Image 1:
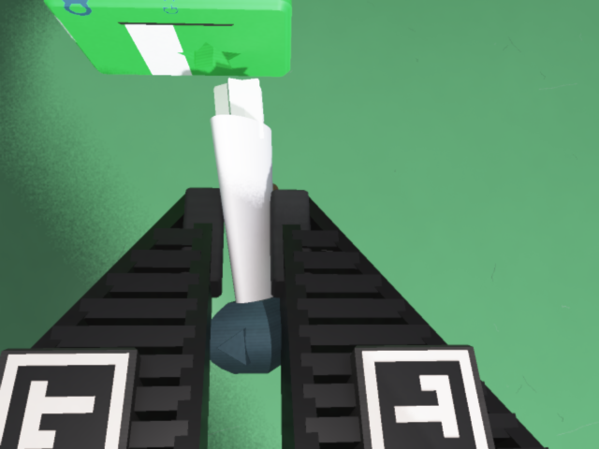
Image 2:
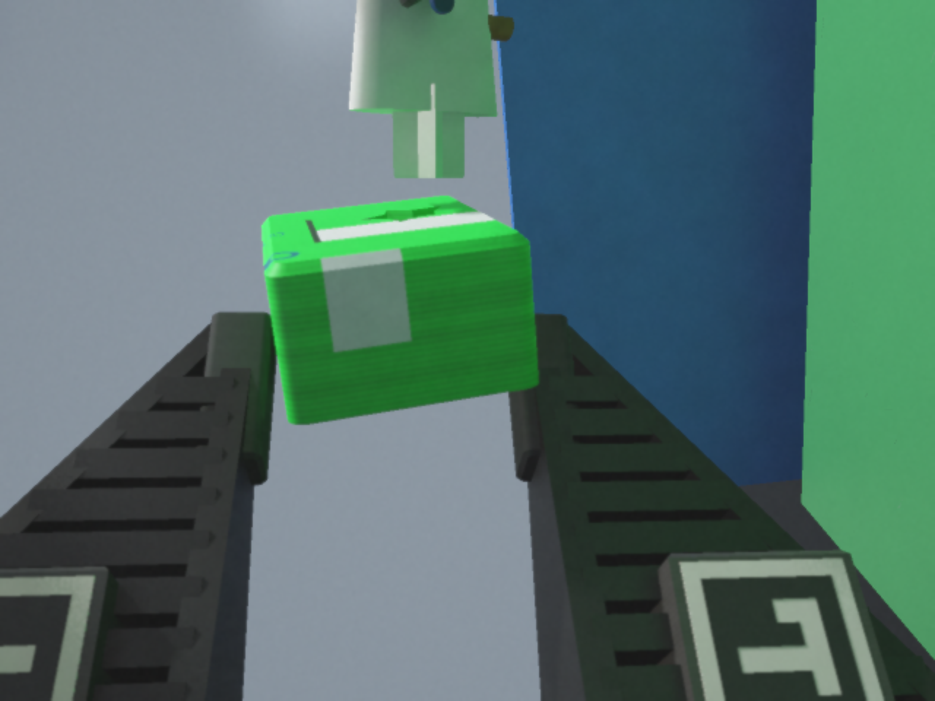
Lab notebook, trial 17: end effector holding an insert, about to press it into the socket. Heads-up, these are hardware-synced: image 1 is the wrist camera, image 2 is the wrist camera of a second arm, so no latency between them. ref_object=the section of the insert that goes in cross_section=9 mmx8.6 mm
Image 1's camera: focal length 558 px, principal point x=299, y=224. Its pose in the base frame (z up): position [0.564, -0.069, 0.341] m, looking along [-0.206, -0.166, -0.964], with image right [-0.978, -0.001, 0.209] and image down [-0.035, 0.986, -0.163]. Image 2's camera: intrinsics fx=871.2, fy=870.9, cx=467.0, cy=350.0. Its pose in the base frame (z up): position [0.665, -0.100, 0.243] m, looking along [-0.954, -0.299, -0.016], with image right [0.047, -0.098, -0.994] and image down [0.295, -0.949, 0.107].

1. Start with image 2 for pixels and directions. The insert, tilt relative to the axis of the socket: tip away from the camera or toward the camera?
toward

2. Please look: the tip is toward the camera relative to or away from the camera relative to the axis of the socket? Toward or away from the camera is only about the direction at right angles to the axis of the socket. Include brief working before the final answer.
Image 2: tip at x=426, y=178, socket at x=408, y=214
Image 1: tip at x=239, y=84, socket at x=210, y=57
Let g be the gap along the axis, d the offset away from image 2's camera, and s the offset to the right in image 2
s ≈ 2.7 mm
In image 2 it looks 4.2 mm out along the axis: 0.99 g + 0.14 d = 4.2
In image 1 it looks 5.4 mm across the axis (right is positive): 1.0 d - 0.02 s = 5.4
Solving: g = 3.5 mm, d = 5.5 mm
Final answer: away

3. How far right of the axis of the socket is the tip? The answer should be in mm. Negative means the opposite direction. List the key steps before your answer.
Tip at x=426, y=178, socket at x=408, y=214
Gap along the axis ≈ 3.5 mm
Pushed straight in, it lands at x=429, y=205
Its miss has a component of 22.2 px right
Scale that way ≈ 8.08 px/mm
Offset = 22.2 / 8.08 = 2.7 mm
Final answer: +2.7

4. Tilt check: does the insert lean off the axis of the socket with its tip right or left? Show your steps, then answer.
Tip at x=426, y=178
10 mm back along its center line: x=426, y=95
If it were straight, that would be at x=418, y=95
The difference has a component of 7.6 px right
At about 8.14 px/mm, that's 7.6 / 8.14 = 0.9 mm
Its rear end leans asin(0.9 / 10) = 5° that way, so its tip points left
Final answer: left

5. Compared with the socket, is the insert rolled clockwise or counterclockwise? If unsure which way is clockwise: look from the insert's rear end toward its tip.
counterclockwise
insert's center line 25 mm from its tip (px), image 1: x=250, y=218
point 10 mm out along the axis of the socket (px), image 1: x=208, y=111
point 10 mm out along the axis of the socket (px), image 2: x=399, y=129
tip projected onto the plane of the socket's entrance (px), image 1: x=239, y=66

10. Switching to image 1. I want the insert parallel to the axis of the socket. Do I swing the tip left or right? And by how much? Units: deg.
6° right

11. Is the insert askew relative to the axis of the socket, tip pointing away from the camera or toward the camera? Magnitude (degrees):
6° toward

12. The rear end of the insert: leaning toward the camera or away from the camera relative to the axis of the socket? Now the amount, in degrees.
6° away

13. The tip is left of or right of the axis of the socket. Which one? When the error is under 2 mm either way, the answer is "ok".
right

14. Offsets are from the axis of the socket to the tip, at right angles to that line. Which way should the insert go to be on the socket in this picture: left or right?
left
